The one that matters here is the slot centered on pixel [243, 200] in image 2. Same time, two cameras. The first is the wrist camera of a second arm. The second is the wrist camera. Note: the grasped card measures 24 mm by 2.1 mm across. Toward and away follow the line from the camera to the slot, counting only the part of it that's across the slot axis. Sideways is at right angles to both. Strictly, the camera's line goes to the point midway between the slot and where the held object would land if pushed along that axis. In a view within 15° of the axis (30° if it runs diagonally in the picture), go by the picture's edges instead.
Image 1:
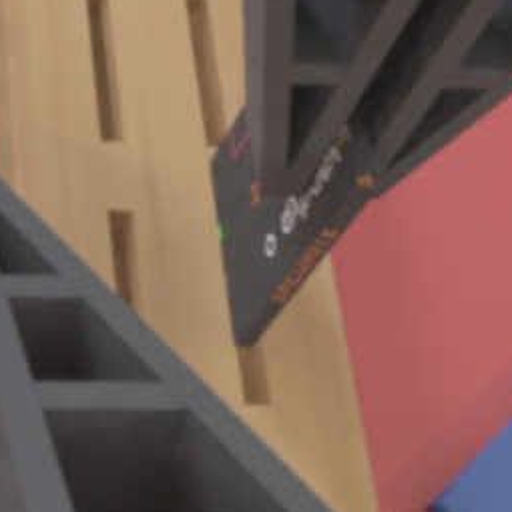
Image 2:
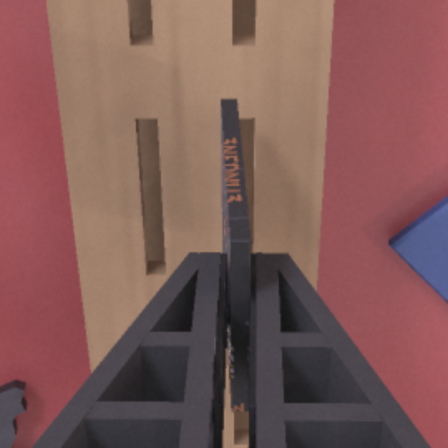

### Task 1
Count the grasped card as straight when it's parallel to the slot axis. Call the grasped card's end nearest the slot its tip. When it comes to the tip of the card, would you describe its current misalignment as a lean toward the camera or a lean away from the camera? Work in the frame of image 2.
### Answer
Toward
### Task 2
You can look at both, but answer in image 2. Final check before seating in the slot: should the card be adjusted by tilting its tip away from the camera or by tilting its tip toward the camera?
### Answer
It should be adjusted by tilting its tip 2° away from the camera.
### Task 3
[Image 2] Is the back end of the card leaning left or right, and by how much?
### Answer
Right, 2°
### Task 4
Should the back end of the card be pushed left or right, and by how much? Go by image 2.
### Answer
Left, 2°
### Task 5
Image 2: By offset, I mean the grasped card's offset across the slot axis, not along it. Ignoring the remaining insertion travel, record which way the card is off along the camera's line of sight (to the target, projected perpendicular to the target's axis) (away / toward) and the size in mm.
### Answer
Toward, 5 mm
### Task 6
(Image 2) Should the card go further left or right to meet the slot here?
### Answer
right
